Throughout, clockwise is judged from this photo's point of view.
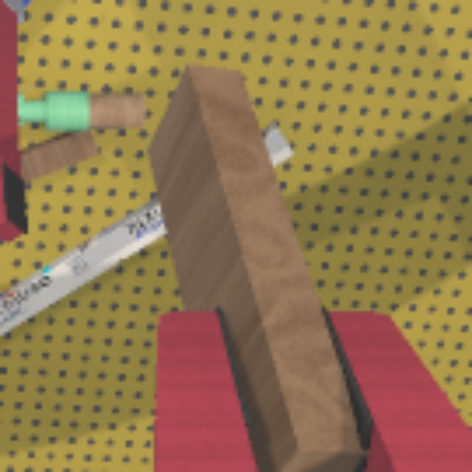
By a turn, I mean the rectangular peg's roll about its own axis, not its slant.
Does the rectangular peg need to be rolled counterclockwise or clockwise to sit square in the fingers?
counterclockwise
